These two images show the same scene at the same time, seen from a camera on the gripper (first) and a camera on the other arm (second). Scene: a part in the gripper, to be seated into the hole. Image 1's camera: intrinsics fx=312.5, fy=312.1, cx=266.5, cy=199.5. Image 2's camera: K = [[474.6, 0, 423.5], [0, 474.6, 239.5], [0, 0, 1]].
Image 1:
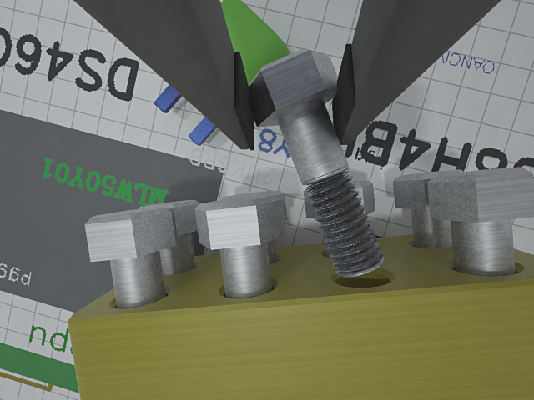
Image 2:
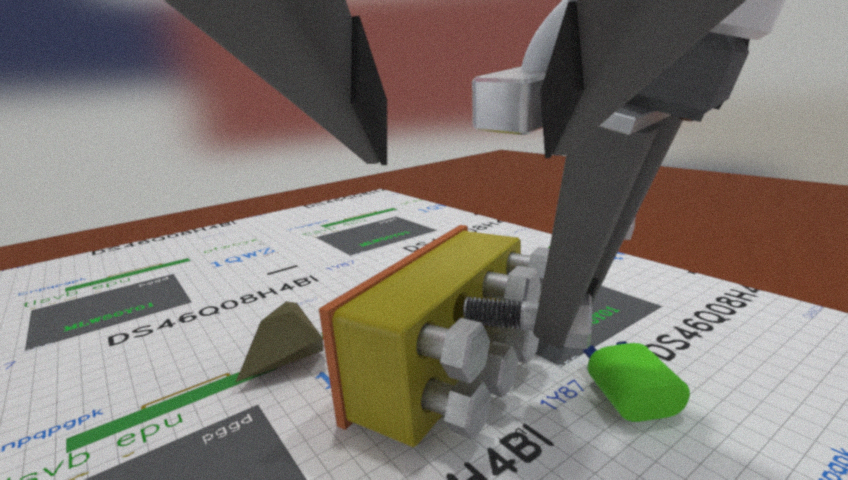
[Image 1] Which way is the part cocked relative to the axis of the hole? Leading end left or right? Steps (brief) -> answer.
Leading end at (360, 267)
50 mm back along its center line: (303, 120)
If it were straight, that would be at (344, 109)
The difference has a component of 41.7 px left
At about 3.29 px/mm, that's 41.7 / 3.29 = 12.7 mm
Its rear end leans asin(12.7 / 50) = 15° that way, so its leading end points right
=> Right

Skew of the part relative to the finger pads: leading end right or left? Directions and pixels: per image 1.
Right

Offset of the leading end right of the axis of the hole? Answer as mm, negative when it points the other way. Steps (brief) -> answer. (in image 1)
Leading end at (360, 267), hole at (362, 276)
Gap along the axis ≈ 3.0 mm
Pushed straight in, it lands at (361, 276)
Its miss has a component of 0.6 px left
Scale that way ≈ 3.26 px/mm
Offset = 0.6 / 3.26 = 0.2 mm
=> -0.2
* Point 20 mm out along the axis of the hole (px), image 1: (355, 214)
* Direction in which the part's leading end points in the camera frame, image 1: [0.37, 0.93, 0.04]
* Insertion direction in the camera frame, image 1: [0.12, 0.99, 0.07]
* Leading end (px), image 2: (466, 310)
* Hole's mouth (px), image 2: (461, 309)
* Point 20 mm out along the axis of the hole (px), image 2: (493, 316)
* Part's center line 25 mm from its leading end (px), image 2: (510, 314)
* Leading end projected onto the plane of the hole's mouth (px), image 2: (461, 309)
